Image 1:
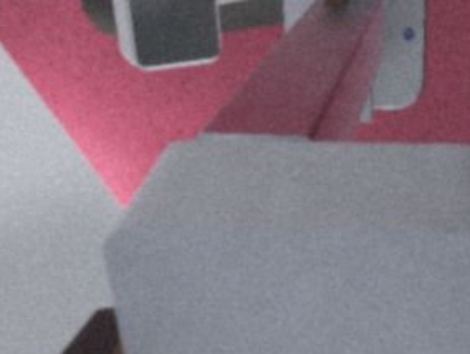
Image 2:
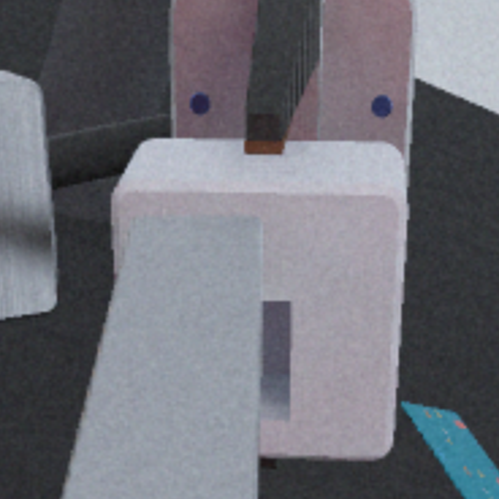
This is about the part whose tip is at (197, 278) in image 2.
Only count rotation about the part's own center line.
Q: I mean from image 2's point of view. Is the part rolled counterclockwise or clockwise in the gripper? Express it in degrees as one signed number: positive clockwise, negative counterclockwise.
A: 0.0
